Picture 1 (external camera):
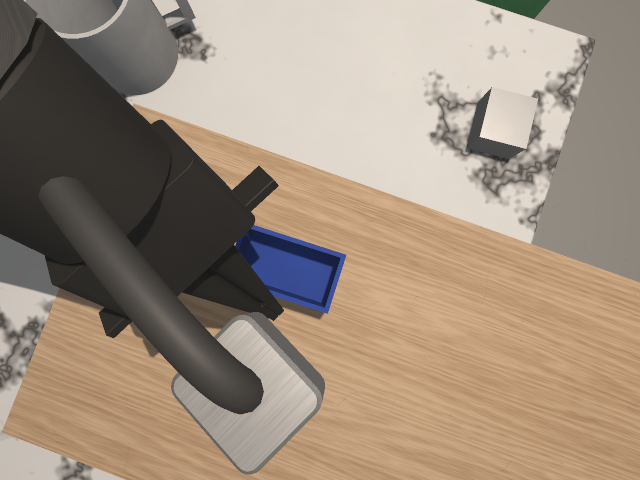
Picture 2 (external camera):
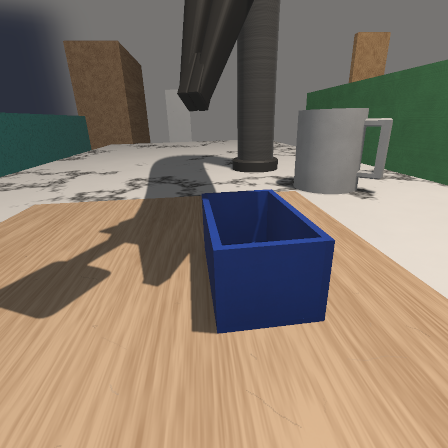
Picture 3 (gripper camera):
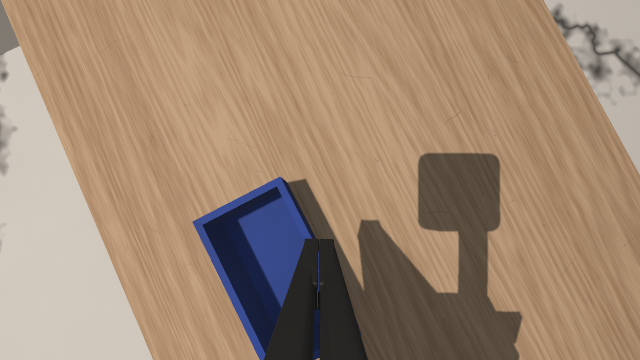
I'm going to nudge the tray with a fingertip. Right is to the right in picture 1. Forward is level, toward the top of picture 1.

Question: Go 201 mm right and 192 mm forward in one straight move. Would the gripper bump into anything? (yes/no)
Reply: no
